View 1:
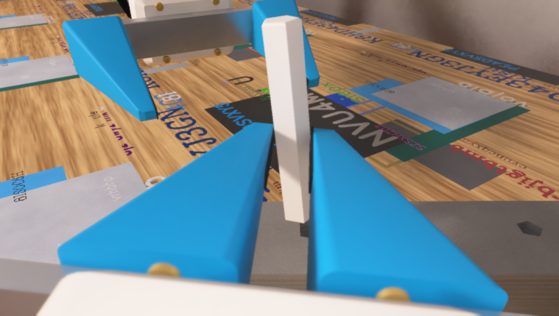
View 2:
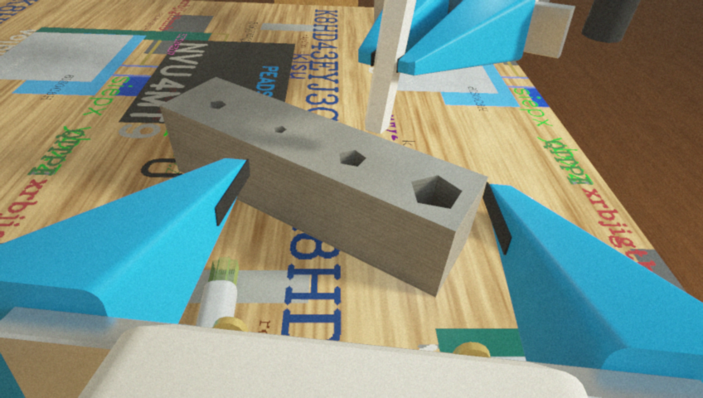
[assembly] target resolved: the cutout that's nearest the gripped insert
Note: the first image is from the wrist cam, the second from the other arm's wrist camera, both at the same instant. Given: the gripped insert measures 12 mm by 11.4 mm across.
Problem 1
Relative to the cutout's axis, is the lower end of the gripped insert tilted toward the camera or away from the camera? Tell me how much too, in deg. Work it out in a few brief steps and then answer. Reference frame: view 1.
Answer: If it were straight, the gripped insert would be seen about 51° from end-on
It's seen about 52° from end-on
Its back end leans 52 - 51 = 1° away from the camera, so its lower end points toward the camera
Final answer: 1 deg toward

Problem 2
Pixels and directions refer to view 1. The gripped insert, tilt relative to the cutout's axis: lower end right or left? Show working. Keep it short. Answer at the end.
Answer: Lower end at (299, 214)
50 mm back along its center line: (287, 90)
If it were straight, that would be at (301, 90)
The difference has a component of 14.6 px left
At about 3.14 px/mm, that's 14.6 / 3.14 = 4.6 mm
Its back end leans asin(4.6 / 50) = 5° that way, so its lower end points right
Final answer: Right

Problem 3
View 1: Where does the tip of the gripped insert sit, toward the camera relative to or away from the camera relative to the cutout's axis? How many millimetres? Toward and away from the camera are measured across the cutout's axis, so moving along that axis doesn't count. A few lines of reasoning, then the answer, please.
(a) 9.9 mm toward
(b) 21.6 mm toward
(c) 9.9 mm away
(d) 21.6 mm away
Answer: View 1: lower end at (299, 214), cutout at (314, 229)
View 2: lower end at (375, 127), cutout at (351, 158)
Let g be the gap along the axis, d the offset away from view 1's camera, and s the offset to the right in view 1
s ≈ -6.0 mm
In view 1 it looks 5.1 mm out along the axis: 0.76 g + 0.65 d + 0.02 s = 5.1
In view 2 it looks 15.4 mm out along the axis: 0.81 g - 0.49 d + 0.32 s = 15.4
Solving: g = 15.4 mm, d = -9.9 mm
Final answer: a
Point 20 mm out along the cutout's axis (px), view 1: (315, 190)
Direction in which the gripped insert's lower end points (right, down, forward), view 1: [0.10, 0.86, 0.50]
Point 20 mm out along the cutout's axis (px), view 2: (353, 123)
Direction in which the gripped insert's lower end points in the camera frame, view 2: [-0.12, 0.69, 0.72]
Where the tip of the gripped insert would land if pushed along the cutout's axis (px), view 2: (372, 153)
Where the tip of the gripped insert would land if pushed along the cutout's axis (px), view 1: (298, 244)

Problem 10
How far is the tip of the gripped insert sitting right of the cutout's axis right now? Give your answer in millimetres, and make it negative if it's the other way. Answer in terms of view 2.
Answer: 10.3
